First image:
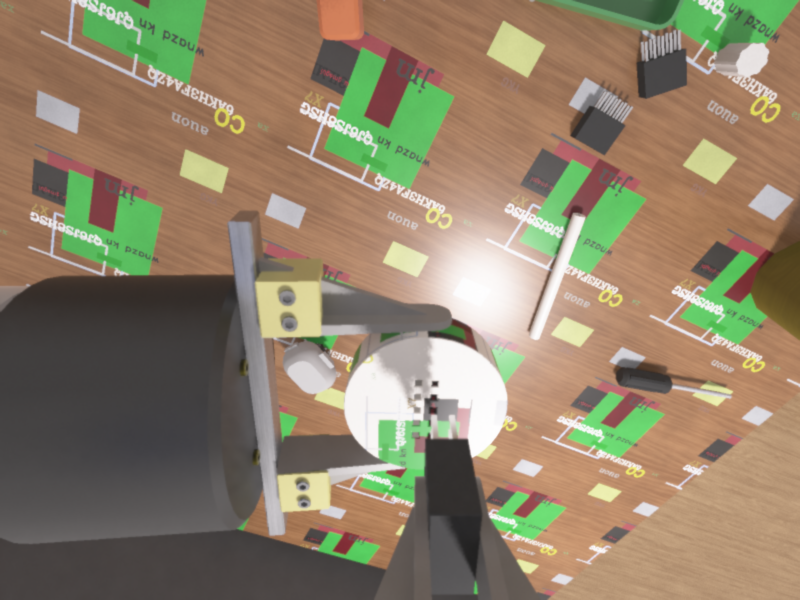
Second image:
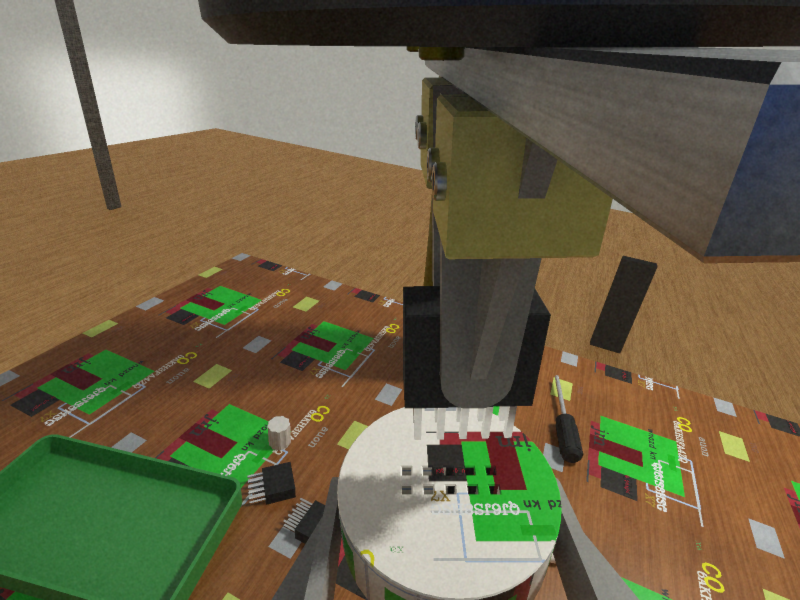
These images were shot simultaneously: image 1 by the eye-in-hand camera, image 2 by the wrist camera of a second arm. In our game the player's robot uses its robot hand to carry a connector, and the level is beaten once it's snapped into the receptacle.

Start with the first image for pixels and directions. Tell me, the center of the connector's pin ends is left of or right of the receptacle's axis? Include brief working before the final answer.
Tip at x=441, y=444, receptacle at x=425, y=410
Gap along the axis ≈ 12.5 mm
Pushed straight in, it lands at x=438, y=416
Its miss has a component of 13.1 px right
Scale that way ≈ 3.15 px/mm
Offset = 13.1 / 3.15 = 4.2 mm
Answer: Right

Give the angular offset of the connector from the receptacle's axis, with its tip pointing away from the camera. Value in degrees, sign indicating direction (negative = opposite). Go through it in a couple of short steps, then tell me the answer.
If it were straight, the connector would be seen about 43° from end-on
It's seen about 43° from end-on
Its rear end leans 43 - 43 = 0°
Answer: 0

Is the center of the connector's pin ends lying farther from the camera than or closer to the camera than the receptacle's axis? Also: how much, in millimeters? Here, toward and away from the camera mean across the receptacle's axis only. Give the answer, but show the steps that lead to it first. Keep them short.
The first image: tip at x=441, y=444, receptacle at x=425, y=410
The second image: tip at x=460, y=427, receptacle at x=449, y=479
Let g be the gap along the axis, d the offset away from the first image's camera, and s the offset to the right in the first image
s ≈ 4.2 mm
In the first image it looks 10.0 mm out along the axis: 0.63 g + 0.78 d - 0.02 s = 10.0
In the second image it looks 1.6 mm across the axis (right is positive): 0.96 d - 0.29 s = 1.6
Solving: g = 12.4 mm, d = 2.9 mm
Answer: Farther, 2.9 mm

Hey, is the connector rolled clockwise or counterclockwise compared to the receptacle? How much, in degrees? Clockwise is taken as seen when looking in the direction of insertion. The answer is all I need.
Counterclockwise, 2 degrees

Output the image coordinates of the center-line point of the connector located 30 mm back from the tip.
x=451, y=538

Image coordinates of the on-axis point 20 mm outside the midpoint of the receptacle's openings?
x=427, y=457

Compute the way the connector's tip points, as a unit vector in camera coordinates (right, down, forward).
[0.01, -0.41, 0.91]

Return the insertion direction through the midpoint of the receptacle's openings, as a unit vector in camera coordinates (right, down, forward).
[0.01, -0.41, 0.91]

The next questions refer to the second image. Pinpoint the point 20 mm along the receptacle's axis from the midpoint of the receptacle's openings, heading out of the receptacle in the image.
x=454, y=418

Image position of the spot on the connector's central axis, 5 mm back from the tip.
x=462, y=411

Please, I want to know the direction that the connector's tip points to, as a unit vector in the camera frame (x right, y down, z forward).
[0.00, 0.86, 0.51]

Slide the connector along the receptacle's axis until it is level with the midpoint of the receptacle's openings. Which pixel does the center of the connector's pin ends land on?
x=457, y=463
